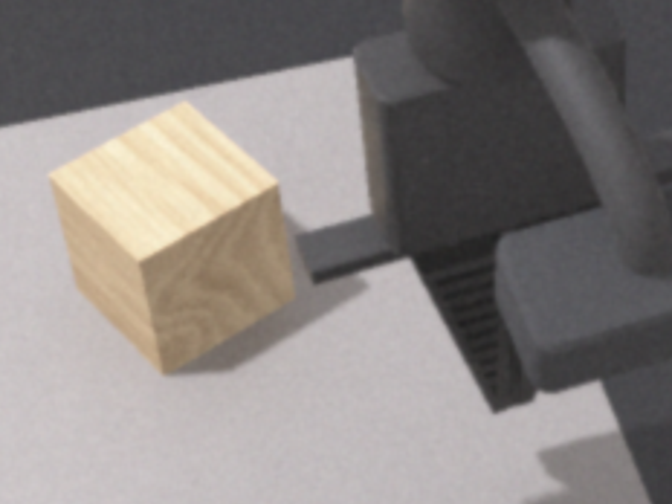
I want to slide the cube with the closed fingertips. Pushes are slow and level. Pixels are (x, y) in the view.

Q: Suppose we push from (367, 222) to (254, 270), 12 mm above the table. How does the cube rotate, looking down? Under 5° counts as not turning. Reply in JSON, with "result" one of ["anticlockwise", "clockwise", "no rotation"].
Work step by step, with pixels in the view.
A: In the view, it goes mostly left.
The center of mass is at (174, 237). Projected to the push's height, it's at (180, 268).
The push's line passes below the center of mass.
Pushing left, below the center of mass, turns it clockwise.
Answer: {"result": "clockwise"}
